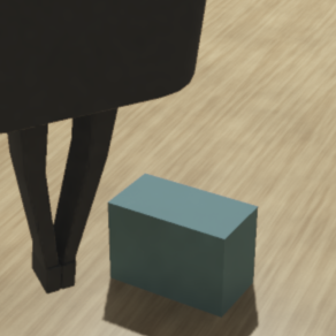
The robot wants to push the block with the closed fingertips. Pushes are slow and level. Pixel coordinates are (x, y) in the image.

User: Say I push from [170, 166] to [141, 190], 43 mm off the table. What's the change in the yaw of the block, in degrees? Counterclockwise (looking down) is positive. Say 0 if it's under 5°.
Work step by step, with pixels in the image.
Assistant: In the image, it goes mostly left.
The center of mass is at [182, 242]. Projected to the push's height, it's at [182, 212].
The push's line passes above the center of mass.
Pushing left, above the center of mass, turns it counterclockwise.
Answer: 26
